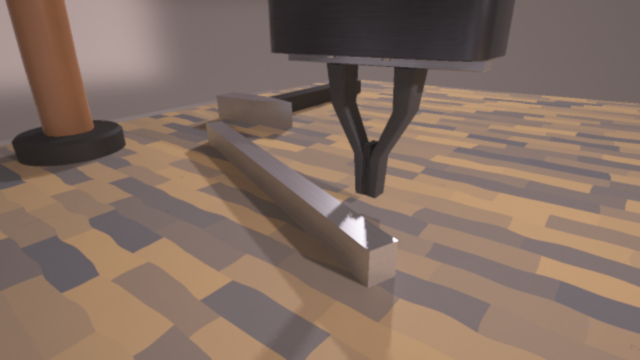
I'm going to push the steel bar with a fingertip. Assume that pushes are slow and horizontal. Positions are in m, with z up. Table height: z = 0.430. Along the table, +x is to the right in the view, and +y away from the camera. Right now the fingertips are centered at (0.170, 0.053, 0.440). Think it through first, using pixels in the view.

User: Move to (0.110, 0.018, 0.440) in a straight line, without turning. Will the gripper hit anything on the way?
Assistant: Path of the gripper's tip: (369, 192) to (270, 219)
Height above the table: 0.010 m to 0.010 m
After 0.027 m, a finger hits the steel bar at (317, 186).
Answer: Yes
